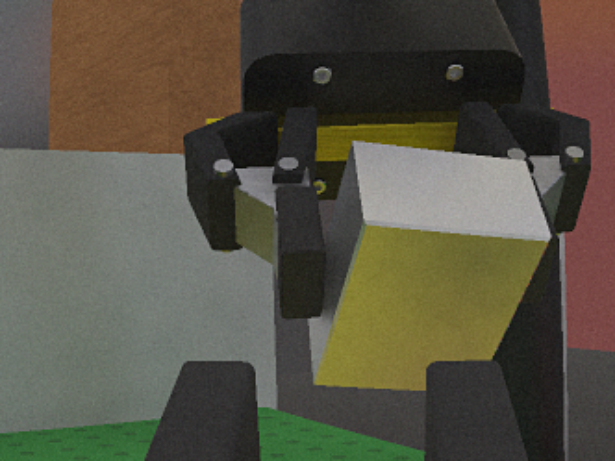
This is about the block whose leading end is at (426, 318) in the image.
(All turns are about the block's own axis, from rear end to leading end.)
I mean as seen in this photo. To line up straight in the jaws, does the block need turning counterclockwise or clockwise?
Counterclockwise
